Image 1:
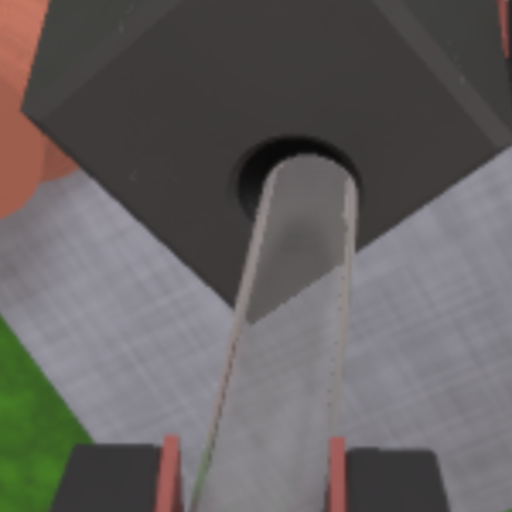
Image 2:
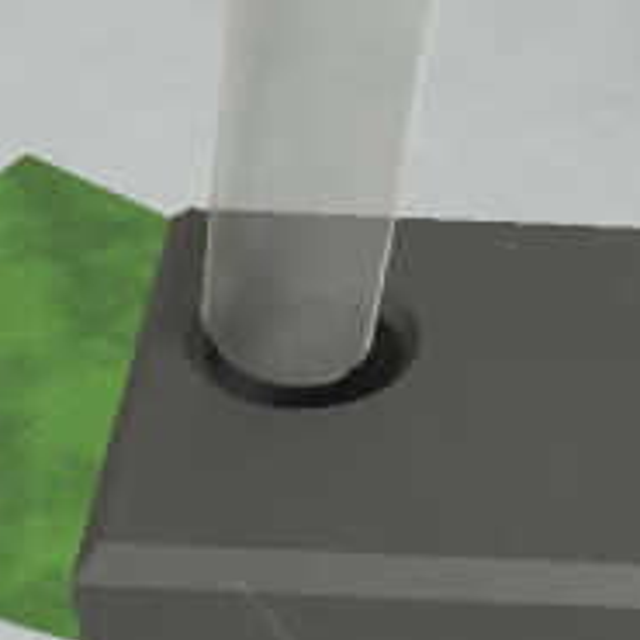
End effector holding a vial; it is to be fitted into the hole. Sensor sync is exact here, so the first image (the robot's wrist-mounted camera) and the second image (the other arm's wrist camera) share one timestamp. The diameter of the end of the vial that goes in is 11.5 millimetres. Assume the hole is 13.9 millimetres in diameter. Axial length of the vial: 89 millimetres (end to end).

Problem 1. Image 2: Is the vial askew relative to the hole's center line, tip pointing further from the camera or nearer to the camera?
Further
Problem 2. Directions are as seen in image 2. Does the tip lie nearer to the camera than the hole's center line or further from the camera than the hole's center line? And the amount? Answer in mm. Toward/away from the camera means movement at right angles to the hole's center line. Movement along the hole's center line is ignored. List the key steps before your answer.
Image 2: tip at (286, 333), hole at (303, 336)
Image 1: tip at (310, 199), hole at (294, 195)
Let g be the gap along the axis, d the offset away from image 2's camera, and s the offset to the right in image 2
s ≈ -1.1 mm
In image 2 it looks 0.2 mm out along the axis: 0.83 g + 0.56 d = 0.2
In image 1 it looks 1.8 mm across the axis (right is positive): -0.64 d - 0.77 s = 1.8
Solving: g = 1.2 mm, d = -1.5 mm
So: 1.5 mm nearer
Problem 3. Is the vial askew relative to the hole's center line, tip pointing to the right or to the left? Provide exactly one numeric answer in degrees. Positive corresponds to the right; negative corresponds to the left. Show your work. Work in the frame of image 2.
Tip at (286, 333)
20 mm back along its center line: (324, 59)
If it were straight, that would be at (265, 37)
The difference has a component of 57.2 px to the right
At about 17.29 px/mm, that's 57.2 / 17.29 = 3.3 mm
Its rear end leans asin(3.3 / 20) = 9° that way, so its tip points to the left
So: -9
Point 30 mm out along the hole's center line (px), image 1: (289, 355)
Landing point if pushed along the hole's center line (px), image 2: (287, 350)
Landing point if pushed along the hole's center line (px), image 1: (310, 193)
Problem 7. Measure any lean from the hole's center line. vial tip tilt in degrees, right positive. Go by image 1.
3
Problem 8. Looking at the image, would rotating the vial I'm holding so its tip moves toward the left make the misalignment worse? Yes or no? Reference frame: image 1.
No
